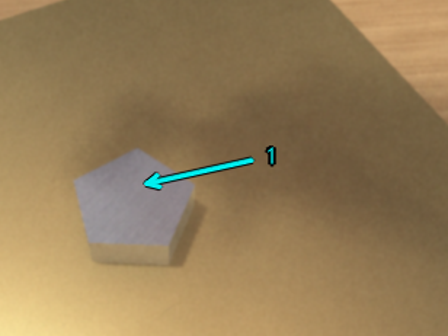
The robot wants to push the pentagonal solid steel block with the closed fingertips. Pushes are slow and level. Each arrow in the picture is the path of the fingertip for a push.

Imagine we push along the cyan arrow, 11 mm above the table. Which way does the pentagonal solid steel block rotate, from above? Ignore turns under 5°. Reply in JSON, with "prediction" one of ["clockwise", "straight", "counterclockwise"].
{"prediction": "counterclockwise"}
